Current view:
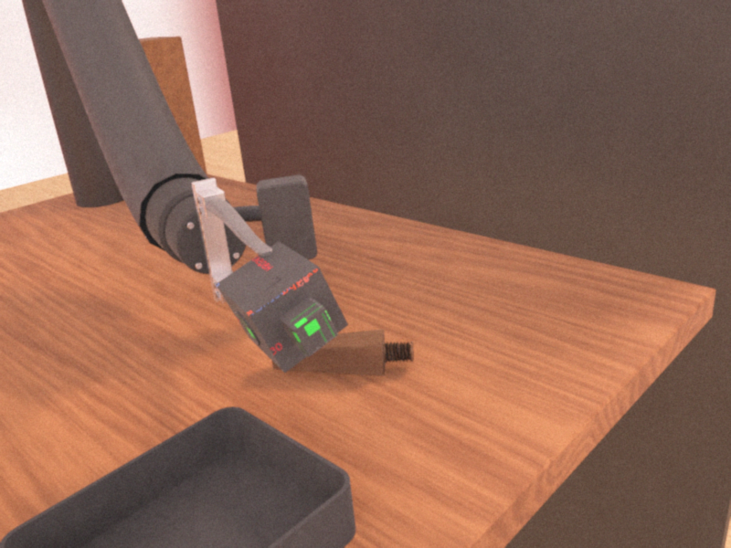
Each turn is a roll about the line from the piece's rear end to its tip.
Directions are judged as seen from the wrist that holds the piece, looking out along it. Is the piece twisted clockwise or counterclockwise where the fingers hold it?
Clockwise

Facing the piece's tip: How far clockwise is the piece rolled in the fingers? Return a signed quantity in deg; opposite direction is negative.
-19
